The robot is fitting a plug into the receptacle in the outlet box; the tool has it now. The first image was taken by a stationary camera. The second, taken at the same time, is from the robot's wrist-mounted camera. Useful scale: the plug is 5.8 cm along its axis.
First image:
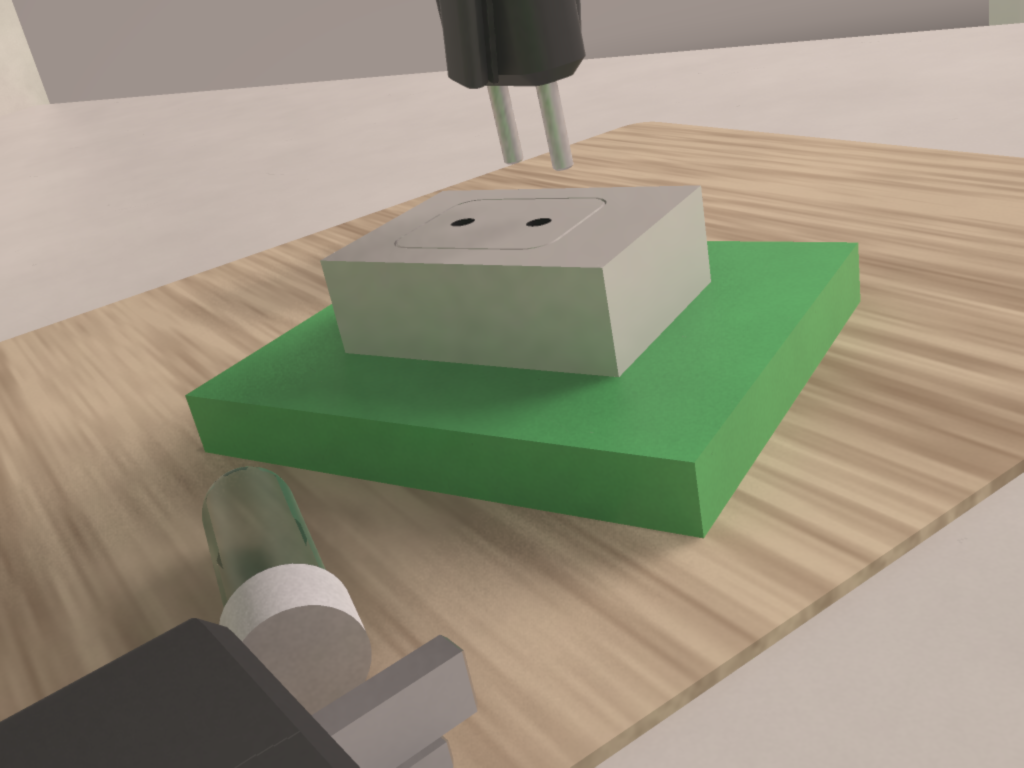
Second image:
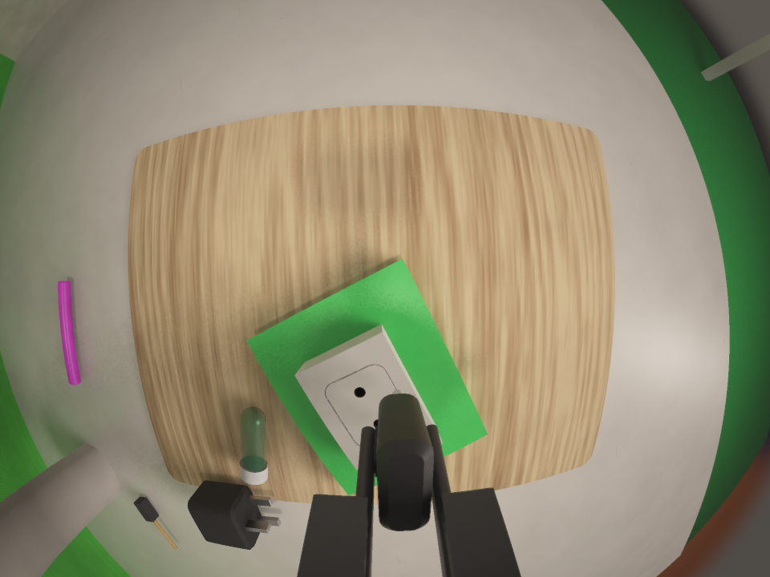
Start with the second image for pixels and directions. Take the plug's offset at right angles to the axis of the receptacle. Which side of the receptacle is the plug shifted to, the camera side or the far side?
The camera side, 1 mm.

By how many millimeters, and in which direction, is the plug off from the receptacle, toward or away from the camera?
1 mm toward the camera

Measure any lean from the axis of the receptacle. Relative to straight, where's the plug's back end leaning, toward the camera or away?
It's leaning toward the camera.

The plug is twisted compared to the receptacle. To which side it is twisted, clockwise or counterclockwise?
Clockwise

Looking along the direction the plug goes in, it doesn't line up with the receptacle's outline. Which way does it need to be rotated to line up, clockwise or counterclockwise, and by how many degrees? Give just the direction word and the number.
counterclockwise 26

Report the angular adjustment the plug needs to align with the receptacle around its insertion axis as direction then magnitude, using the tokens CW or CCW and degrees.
CCW 26

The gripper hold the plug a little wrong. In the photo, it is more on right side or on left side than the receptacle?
Right side
